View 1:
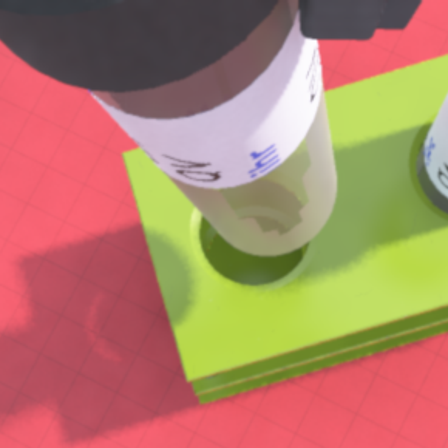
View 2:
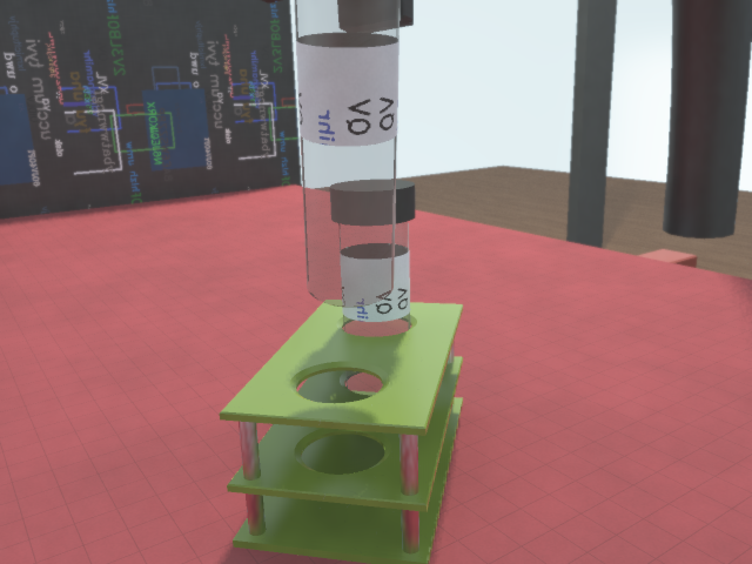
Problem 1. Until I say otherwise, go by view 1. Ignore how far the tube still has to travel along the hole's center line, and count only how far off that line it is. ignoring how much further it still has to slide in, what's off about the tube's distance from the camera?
it's too close
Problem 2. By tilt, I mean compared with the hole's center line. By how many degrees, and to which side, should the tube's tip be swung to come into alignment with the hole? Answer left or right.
9 degrees, left
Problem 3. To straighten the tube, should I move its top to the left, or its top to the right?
Top to the right
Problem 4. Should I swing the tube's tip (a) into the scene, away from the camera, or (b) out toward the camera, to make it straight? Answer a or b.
b
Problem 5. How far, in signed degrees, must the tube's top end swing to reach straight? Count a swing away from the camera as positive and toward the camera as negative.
+8°
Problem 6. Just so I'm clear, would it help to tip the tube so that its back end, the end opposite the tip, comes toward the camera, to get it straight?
No
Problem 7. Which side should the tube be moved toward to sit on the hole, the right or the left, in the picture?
left
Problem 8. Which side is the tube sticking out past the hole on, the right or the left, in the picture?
right
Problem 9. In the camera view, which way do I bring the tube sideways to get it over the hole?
To the left
